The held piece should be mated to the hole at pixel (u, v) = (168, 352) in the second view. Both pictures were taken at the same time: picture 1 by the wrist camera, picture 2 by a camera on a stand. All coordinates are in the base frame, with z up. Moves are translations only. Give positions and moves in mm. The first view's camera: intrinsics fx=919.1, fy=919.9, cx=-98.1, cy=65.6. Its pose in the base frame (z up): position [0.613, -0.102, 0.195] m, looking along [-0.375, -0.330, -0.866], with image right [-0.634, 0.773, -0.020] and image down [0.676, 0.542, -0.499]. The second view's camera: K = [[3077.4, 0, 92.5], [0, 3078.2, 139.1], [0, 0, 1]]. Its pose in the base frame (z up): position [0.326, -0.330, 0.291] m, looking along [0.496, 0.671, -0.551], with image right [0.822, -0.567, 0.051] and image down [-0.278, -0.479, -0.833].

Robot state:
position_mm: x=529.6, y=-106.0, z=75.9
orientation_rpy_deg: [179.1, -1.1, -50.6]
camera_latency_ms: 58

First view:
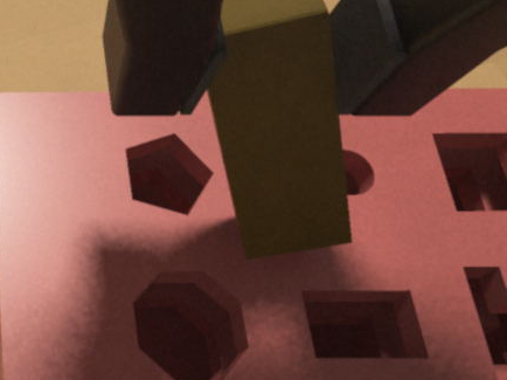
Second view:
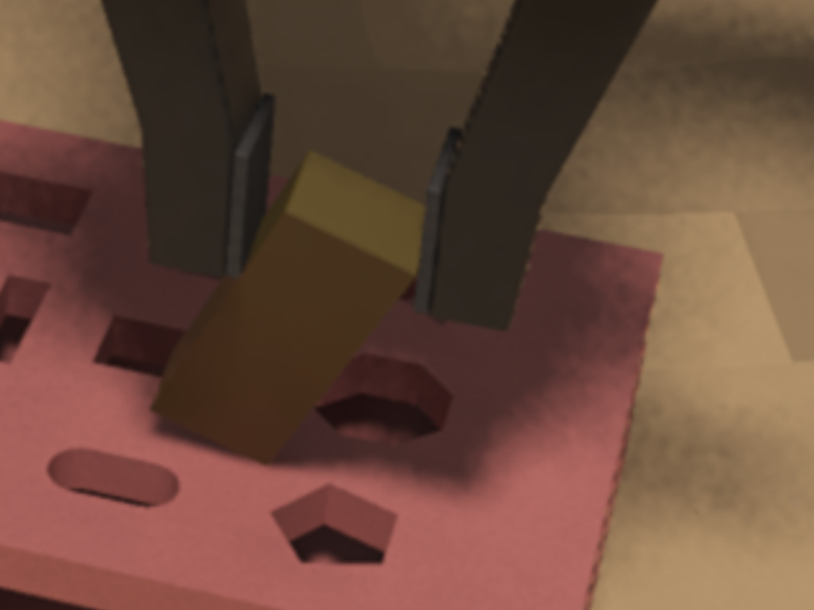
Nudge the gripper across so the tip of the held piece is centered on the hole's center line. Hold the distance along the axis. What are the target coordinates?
x=534.7, y=-88.2, z=75.9

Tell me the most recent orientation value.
[179.1, -1.1, -50.6]
